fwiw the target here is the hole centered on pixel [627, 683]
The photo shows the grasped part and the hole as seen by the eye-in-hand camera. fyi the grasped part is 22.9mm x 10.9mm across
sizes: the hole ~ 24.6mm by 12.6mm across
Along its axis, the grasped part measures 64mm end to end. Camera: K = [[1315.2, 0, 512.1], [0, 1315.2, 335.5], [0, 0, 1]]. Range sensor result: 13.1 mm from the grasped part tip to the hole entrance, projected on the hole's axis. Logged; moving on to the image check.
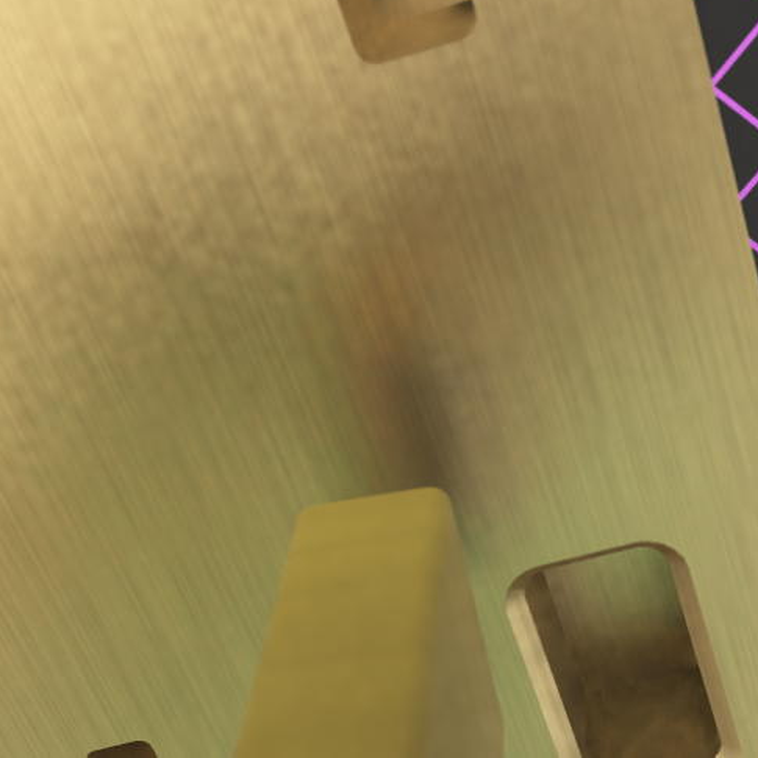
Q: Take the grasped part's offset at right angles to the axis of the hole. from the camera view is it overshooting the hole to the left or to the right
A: to the left

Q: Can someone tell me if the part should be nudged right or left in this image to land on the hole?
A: It should be nudged right.

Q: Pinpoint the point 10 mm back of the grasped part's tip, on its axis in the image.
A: (394, 720)

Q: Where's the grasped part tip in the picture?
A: (405, 626)

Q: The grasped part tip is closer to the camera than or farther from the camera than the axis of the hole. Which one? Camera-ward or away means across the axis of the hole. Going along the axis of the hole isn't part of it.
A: Closer

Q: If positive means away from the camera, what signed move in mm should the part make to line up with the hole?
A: +16.4 mm

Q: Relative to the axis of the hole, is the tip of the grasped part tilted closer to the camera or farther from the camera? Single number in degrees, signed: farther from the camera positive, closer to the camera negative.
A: 0

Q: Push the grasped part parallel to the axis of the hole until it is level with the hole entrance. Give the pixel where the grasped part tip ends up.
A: (417, 526)

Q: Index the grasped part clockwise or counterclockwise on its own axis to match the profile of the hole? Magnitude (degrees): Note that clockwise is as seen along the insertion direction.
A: Counterclockwise, 6°

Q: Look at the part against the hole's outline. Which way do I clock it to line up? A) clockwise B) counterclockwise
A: B

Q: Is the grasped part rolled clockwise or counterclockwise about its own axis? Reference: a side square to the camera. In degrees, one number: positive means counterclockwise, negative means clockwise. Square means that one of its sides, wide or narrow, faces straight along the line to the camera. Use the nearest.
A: 18

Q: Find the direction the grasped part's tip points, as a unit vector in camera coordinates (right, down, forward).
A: [0.00, -0.42, 0.91]
